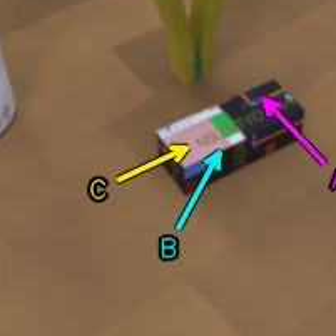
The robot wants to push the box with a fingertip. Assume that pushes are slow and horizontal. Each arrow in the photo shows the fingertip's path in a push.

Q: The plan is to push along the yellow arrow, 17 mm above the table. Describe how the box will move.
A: It slides along with almost no turn.
